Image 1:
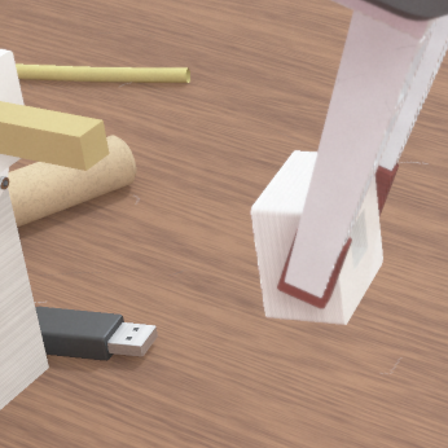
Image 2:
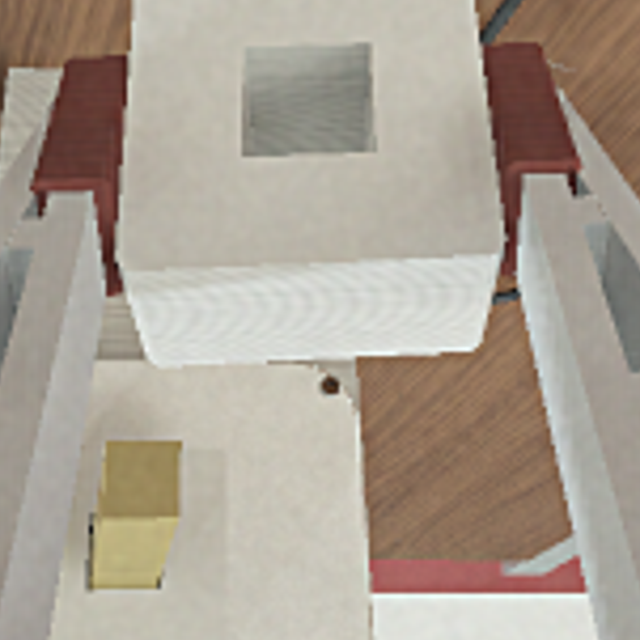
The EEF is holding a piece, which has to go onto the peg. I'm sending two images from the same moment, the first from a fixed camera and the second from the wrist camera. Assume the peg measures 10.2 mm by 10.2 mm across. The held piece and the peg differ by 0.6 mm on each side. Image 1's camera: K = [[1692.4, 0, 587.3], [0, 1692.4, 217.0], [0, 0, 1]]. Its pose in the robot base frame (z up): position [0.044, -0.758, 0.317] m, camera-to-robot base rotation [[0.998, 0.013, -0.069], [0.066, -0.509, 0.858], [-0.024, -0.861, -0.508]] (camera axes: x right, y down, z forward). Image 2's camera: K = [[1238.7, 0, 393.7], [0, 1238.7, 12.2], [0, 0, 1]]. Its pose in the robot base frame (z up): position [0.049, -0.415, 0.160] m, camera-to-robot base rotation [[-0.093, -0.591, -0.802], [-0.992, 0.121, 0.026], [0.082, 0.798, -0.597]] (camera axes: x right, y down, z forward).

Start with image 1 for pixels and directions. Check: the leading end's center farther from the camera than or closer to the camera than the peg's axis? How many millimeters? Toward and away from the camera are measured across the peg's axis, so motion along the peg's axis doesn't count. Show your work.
Image 1: leading end at (280, 233), peg at (94, 145)
Image 2: leading end at (311, 209), peg at (142, 479)
Let g be the gap along the axis, d the offset away from image 1's camera, and s the offset downward in image 1
s ≈ 12.8 mm
In image 1 it looks 47.9 mm out along the axis: 0.81 g + 0.59 d - 0.01 s = 47.9
In image 2 it looks 10.5 mm across the axis (right is positive): -0.92 d + 0.4 s = 10.5
Solving: g = 63.6 mm, d = -5.8 mm
Final answer: Closer, 5.8 mm

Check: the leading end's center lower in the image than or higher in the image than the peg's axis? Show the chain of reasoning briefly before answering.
Leading end at (280, 233), peg at (94, 145)
Gap along the axis ≈ 63.7 mm
Pushed straight on, it lands at (71, 190)
Its miss has a component of 48.4 px down in the image
Scale that way ≈ 3.77 px/mm
Offset = 48.4 / 3.77 = 12.8 mm
Final answer: Lower

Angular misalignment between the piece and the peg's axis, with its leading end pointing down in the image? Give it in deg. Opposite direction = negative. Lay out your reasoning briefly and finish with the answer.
Leading end at (280, 233)
20 mm back along its center line: (356, 239)
If it were straight, that would be at (350, 247)
The difference has a component of 8.9 px up in the image
At about 4.04 px/mm, that's 8.9 / 4.04 = 2.2 mm
Its rear end leans asin(2.2 / 20) = 6° that way, so its leading end points down in the image
Final answer: 6

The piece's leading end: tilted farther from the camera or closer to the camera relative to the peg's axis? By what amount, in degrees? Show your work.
If it were straight, the piece would be seen about 60° from end-on
It's seen about 69° from end-on
Its rear end leans 69 - 60 = 9° farther from the camera, so its leading end points closer to the camera
Final answer: Closer, 9°
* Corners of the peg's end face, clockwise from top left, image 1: (79, 137), (103, 120), (109, 153), (86, 171)
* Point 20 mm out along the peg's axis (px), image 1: (157, 157)
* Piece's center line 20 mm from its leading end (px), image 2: (308, 102)
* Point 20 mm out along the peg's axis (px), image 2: (154, 428)
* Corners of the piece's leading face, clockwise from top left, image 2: (161, 84), (451, 74), (483, 351), (145, 368)
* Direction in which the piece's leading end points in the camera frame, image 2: [-0.04, 0.60, 0.80]
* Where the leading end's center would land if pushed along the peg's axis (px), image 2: (231, 425)

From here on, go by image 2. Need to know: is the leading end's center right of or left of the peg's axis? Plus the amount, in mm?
Right, 9.6 mm

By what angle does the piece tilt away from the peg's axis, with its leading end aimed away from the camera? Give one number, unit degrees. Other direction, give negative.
3

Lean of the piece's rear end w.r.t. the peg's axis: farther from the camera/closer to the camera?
Closer

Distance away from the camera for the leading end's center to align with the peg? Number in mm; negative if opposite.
-10.3

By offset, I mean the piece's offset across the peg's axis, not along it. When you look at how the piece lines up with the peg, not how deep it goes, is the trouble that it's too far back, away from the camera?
Yes
